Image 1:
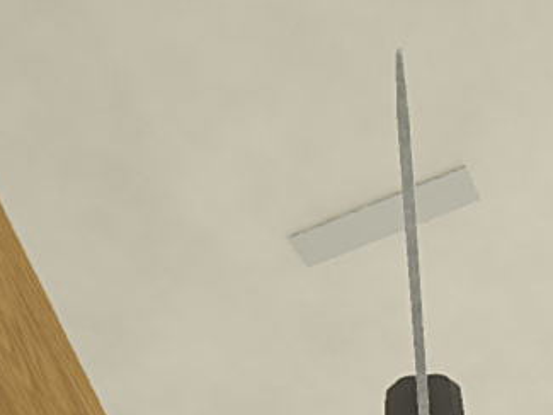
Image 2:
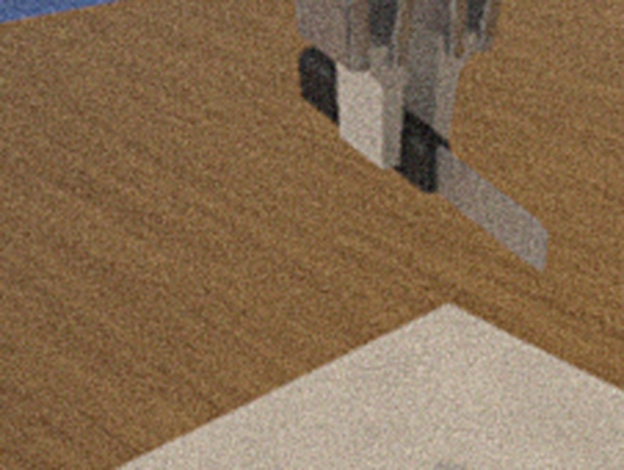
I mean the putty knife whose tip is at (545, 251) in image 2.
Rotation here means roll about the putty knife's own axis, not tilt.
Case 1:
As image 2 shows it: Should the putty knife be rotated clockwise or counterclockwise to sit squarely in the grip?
clockwise
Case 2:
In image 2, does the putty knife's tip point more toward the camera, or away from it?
toward
